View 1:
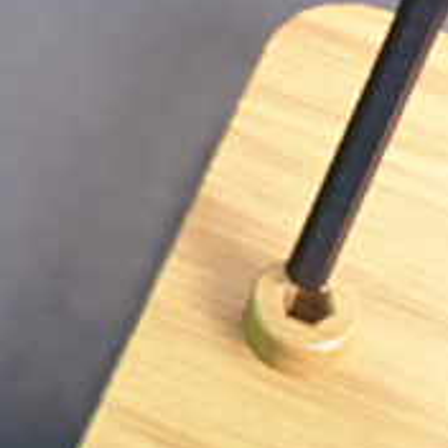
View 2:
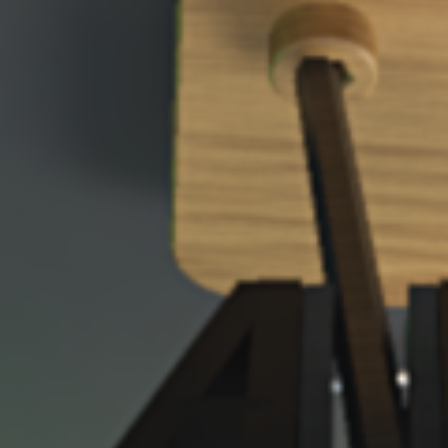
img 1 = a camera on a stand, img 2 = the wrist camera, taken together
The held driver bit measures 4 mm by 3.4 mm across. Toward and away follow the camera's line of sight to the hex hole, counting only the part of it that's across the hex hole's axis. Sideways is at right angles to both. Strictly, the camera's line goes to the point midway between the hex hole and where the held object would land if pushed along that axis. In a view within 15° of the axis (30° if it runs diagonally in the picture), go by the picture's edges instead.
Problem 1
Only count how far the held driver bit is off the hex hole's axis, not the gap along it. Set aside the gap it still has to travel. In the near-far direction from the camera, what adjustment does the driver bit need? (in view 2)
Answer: Move it farther from the camera.

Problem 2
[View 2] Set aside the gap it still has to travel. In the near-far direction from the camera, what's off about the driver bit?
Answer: It's too near the camera.

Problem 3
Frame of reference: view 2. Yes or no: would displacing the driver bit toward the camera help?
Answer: No

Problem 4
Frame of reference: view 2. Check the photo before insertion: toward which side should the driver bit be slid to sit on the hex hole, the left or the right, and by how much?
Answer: The right, 0.7 mm

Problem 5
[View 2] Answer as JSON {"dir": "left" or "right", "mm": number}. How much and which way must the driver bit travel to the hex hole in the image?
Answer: {"dir": "right", "mm": 0.7}

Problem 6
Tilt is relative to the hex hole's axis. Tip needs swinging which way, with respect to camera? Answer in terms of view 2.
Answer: Toward the camera.

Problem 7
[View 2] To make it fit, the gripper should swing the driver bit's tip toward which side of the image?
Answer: Right

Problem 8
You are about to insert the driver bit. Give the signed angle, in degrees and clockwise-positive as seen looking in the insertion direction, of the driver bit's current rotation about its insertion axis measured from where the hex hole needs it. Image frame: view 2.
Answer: -7°
